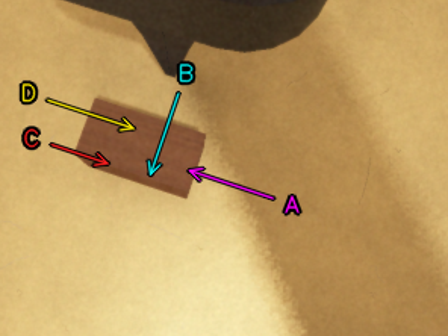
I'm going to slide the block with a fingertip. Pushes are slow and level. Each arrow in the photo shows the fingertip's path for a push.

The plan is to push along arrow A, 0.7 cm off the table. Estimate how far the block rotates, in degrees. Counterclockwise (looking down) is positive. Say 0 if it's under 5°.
0
